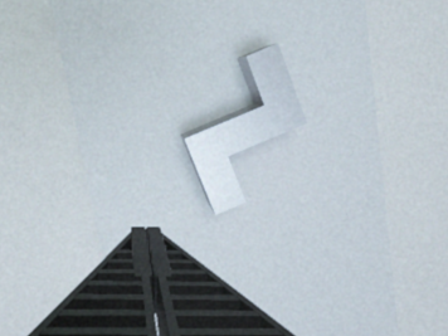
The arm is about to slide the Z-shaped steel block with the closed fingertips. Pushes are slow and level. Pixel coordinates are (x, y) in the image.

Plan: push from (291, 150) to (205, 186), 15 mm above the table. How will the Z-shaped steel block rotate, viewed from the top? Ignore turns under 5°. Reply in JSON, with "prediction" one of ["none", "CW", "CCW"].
{"prediction": "CW"}
